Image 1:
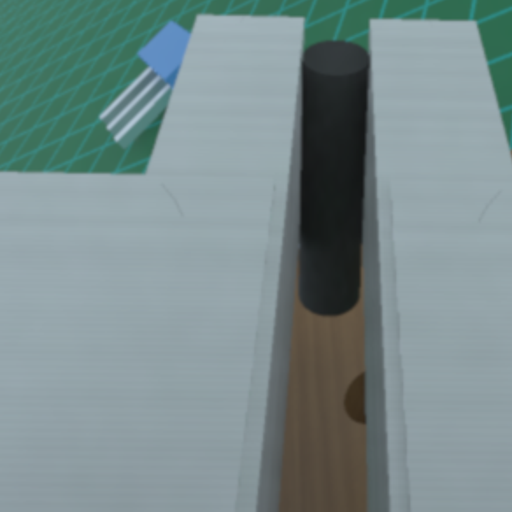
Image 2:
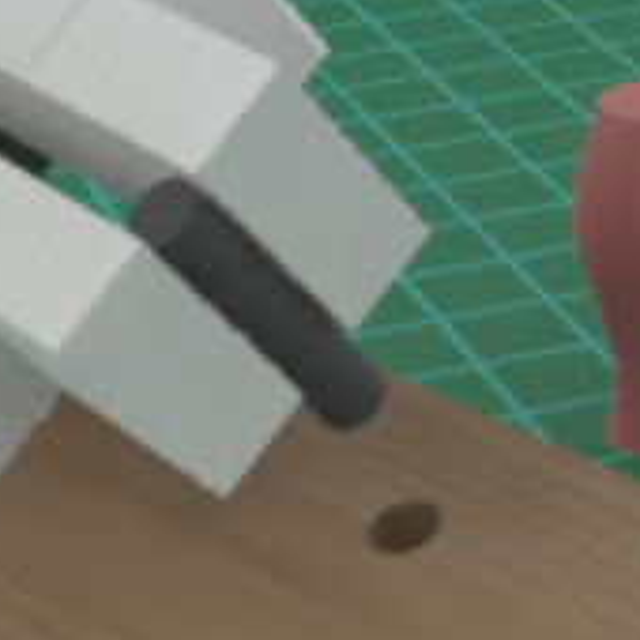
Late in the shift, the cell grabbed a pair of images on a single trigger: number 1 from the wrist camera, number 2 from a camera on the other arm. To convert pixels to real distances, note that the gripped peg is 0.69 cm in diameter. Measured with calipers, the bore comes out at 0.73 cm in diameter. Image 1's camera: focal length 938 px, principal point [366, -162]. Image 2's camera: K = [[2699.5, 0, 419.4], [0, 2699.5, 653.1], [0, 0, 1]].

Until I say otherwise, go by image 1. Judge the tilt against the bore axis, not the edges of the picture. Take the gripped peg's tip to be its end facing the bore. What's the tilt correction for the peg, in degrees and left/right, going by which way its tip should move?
19.6° right

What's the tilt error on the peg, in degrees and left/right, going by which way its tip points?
19.6° left

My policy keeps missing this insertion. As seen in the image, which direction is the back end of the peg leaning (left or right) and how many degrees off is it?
Right, 19.6 degrees
